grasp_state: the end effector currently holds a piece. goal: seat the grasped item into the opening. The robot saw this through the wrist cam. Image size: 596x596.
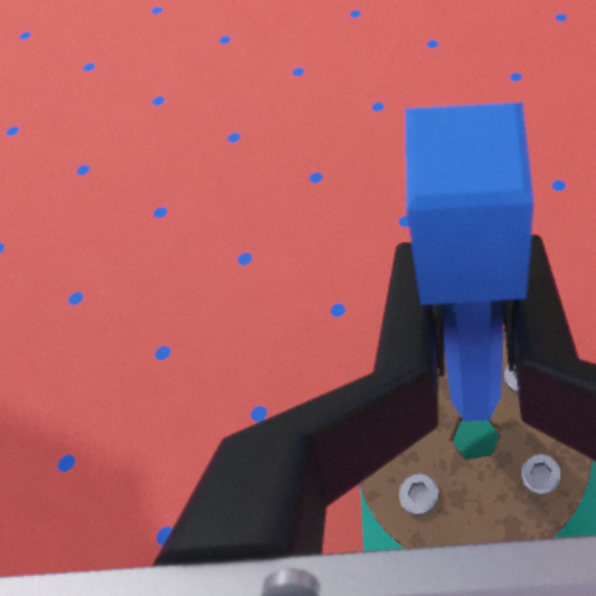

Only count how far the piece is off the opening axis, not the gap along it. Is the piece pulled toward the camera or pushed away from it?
pushed
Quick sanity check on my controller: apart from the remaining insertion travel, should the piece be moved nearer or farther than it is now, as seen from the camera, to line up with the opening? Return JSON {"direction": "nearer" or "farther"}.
{"direction": "nearer"}
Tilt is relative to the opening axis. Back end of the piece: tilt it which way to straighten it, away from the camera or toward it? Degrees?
Away from the camera, 4.6°
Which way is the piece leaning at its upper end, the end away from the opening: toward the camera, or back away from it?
Toward the camera
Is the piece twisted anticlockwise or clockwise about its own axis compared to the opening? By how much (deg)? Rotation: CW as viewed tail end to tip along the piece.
4.9 deg clockwise
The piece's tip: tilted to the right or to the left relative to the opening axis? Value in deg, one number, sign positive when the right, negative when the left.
-1.4
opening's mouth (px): (475,435)
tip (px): (475,398)
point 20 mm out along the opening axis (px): (470,390)
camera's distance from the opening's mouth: 16.2 cm
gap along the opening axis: 8.5 mm
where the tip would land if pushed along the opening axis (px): (477,416)
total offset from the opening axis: 3.4 mm
